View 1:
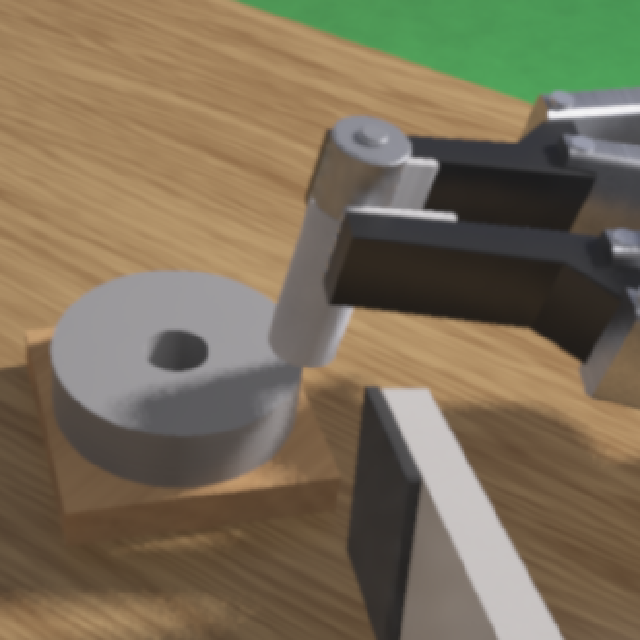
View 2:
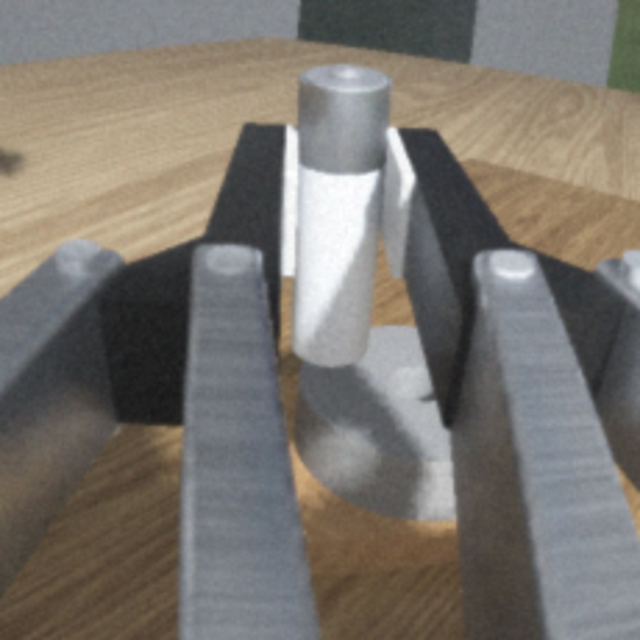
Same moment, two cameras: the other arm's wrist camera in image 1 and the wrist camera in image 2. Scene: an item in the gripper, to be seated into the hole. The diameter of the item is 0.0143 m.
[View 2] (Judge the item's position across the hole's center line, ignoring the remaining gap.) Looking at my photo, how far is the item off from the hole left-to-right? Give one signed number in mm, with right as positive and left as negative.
-19.4 mm
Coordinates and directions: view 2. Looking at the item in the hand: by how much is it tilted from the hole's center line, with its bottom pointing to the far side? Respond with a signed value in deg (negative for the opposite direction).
8
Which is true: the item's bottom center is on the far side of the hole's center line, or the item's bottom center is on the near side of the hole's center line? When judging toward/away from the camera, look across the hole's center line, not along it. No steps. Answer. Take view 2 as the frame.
near side
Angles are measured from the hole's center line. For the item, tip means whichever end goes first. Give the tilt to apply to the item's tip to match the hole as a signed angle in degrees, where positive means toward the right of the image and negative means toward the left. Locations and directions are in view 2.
-2°
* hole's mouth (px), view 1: (176, 350)
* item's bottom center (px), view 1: (301, 344)
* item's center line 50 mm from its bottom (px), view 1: (372, 138)
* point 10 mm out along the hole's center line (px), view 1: (178, 316)
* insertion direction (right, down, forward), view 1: [0.00, 0.71, 0.71]
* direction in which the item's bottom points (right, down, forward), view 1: [-0.13, 0.66, 0.74]
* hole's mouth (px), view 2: (419, 383)
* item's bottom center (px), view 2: (329, 343)
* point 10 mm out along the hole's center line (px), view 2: (426, 346)
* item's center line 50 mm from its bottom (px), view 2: (345, 76)
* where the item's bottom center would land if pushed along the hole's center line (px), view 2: (317, 439)
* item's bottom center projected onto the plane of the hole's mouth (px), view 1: (289, 422)
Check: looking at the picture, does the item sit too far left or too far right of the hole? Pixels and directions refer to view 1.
Too far right
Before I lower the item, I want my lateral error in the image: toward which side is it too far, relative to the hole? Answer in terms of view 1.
The right.
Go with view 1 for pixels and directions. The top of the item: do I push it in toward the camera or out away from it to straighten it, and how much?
Out away from the camera, 2 degrees
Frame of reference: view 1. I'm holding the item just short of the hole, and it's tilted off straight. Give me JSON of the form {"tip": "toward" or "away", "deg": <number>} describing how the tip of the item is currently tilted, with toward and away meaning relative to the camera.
{"tip": "away", "deg": 2}
